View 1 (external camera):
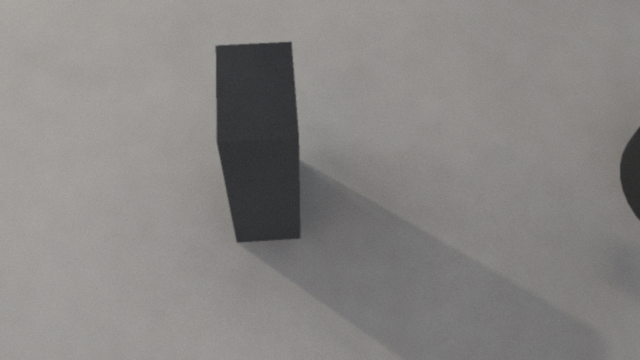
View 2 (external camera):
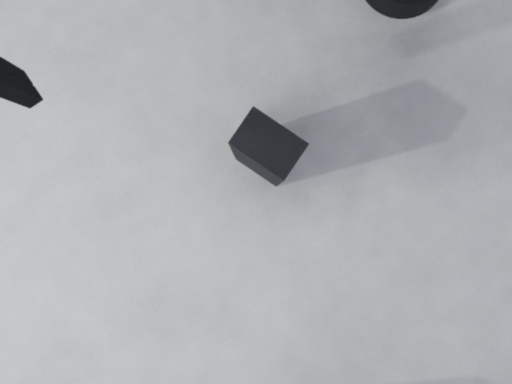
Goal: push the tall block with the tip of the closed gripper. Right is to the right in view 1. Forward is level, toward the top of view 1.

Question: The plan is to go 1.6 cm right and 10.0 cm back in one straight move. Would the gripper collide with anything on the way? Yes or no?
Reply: No
